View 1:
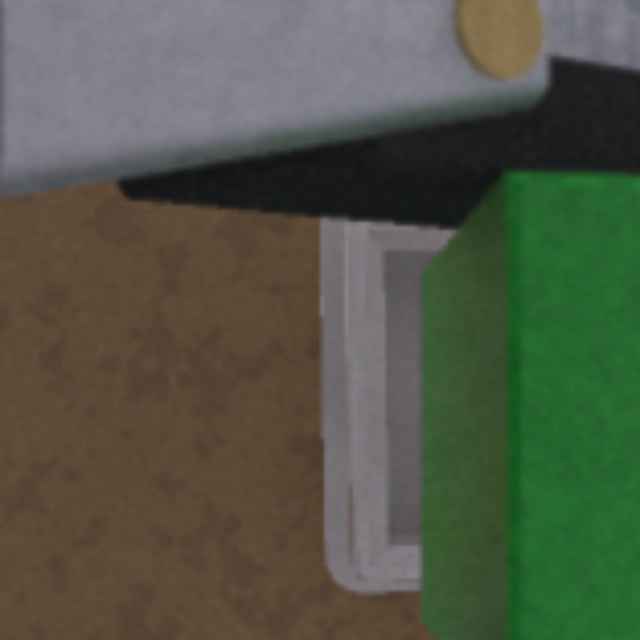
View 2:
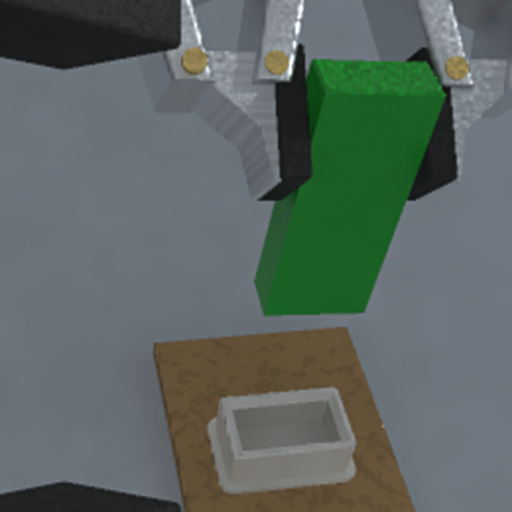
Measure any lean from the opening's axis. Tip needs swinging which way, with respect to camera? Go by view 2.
Away from the camera.
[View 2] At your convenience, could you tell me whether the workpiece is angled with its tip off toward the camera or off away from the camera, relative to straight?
Toward
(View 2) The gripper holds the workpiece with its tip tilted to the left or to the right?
The tip is tilted to the left.
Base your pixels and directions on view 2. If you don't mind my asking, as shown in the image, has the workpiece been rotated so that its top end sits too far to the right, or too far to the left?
Its top end sits 3° too far to the right.
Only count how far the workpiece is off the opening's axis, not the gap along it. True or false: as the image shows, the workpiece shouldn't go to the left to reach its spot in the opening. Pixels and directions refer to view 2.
True
